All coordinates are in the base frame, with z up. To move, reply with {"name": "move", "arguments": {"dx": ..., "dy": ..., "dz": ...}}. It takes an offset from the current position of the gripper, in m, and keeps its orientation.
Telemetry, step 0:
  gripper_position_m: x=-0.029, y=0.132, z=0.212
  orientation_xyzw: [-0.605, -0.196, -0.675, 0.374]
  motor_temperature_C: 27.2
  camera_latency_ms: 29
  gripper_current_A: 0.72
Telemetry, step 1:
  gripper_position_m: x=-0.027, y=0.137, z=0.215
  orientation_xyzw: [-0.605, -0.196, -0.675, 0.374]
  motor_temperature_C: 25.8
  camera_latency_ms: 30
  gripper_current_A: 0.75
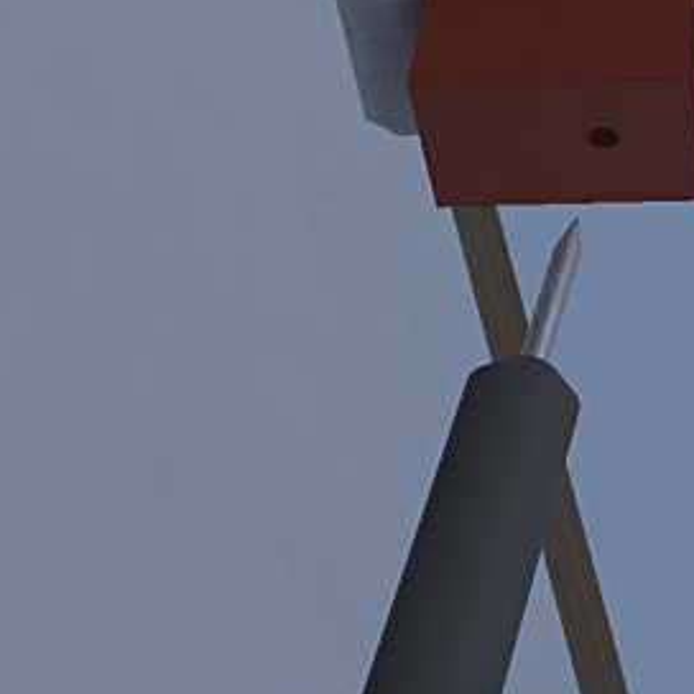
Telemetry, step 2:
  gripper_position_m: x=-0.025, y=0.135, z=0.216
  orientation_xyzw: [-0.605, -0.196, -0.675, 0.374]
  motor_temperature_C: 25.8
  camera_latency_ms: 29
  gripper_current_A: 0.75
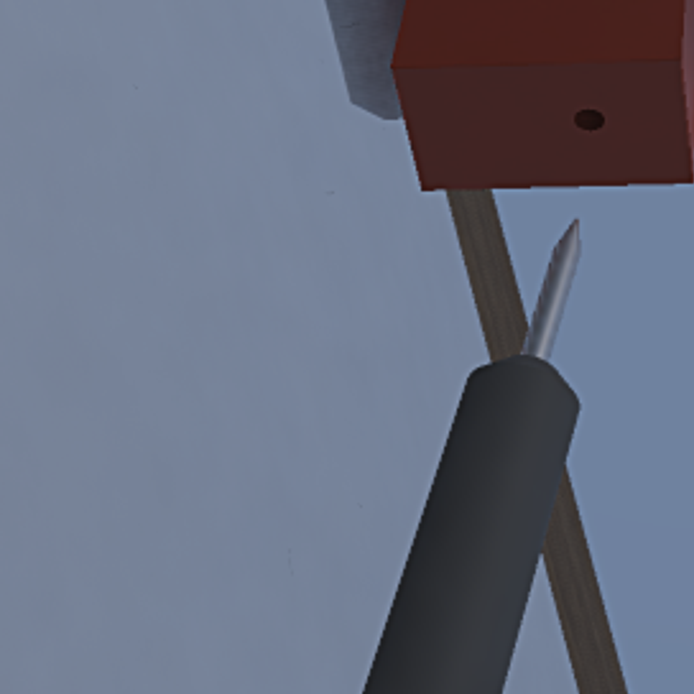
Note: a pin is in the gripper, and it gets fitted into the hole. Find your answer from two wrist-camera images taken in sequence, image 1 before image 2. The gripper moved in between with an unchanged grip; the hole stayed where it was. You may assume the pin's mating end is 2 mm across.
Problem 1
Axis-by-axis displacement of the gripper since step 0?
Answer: x=0.004, y=0.003, z=0.004
